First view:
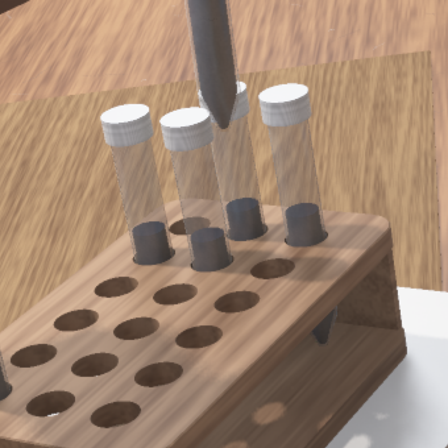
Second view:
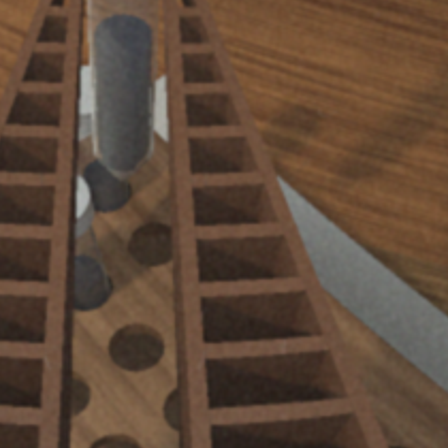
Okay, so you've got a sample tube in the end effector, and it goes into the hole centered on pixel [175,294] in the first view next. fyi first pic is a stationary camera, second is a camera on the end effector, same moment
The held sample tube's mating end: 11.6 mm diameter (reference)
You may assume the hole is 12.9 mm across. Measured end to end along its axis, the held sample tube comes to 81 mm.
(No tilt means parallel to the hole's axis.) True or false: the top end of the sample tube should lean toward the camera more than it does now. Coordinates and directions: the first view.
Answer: False
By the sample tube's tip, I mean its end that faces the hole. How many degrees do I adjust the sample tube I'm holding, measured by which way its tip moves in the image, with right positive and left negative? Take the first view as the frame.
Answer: 2°
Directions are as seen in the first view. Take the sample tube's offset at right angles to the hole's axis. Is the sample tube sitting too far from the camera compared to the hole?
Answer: Yes
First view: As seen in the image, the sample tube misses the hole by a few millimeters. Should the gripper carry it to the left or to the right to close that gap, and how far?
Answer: To the left, 21.8 mm
